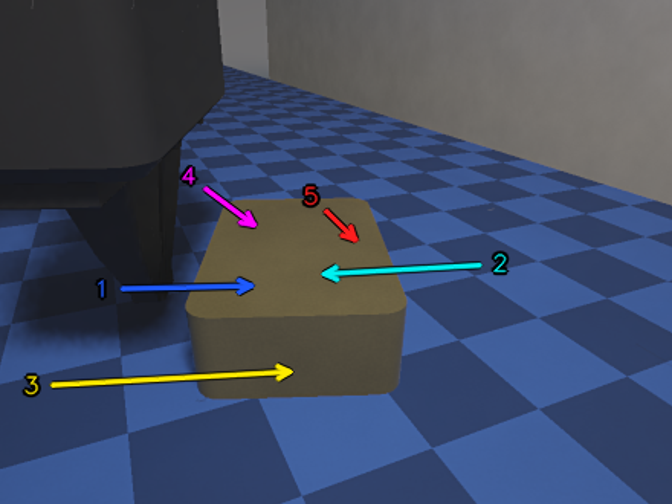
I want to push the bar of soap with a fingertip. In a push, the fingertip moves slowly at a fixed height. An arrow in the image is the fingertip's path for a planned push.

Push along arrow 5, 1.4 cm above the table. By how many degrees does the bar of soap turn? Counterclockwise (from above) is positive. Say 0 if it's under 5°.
-17
